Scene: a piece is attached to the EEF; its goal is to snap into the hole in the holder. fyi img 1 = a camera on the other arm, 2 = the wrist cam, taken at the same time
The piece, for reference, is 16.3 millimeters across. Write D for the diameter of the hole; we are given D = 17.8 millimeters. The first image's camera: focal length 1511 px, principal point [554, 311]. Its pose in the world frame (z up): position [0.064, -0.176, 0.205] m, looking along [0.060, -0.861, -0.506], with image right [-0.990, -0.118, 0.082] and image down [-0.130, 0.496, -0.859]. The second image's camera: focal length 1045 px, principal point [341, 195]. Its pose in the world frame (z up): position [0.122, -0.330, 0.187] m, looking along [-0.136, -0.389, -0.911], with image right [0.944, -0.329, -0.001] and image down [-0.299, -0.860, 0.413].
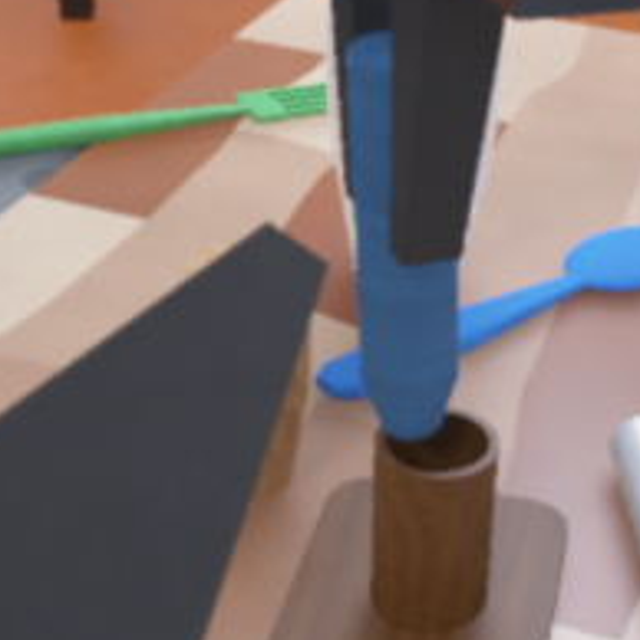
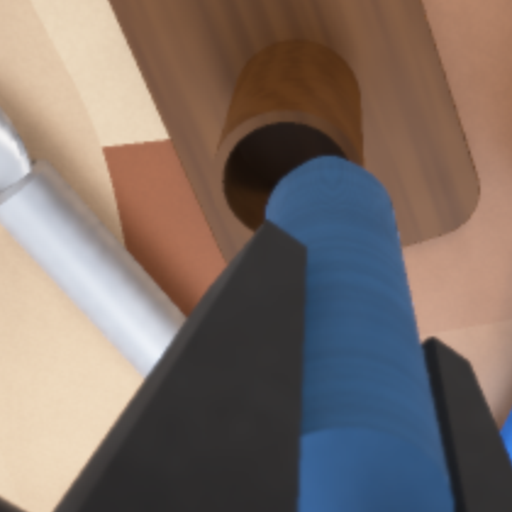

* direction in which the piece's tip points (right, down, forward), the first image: [-0.03, 0.85, 0.53]
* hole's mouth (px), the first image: [437, 440]
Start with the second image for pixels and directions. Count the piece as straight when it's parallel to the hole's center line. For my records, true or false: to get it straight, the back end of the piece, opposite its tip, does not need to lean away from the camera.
False
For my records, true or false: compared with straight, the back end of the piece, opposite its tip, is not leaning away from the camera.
True
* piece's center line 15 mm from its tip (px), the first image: [409, 347]
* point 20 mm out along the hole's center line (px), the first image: [442, 339]
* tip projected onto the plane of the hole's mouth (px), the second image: [328, 186]
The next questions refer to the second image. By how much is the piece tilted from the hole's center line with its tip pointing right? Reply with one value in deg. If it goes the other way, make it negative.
-2
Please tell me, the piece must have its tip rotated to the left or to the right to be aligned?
To the right.
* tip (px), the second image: [328, 191]
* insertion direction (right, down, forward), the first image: [-0.08, 0.86, 0.51]
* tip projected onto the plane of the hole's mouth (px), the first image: [410, 428]
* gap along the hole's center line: 0.16 cm
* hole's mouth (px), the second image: [287, 183]
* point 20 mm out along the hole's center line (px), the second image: [279, 251]
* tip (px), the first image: [410, 420]
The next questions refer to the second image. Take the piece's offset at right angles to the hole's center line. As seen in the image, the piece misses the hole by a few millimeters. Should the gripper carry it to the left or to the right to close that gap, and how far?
To the left, 5.5 mm
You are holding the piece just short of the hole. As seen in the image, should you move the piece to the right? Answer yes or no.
No
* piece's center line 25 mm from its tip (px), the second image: [332, 273]
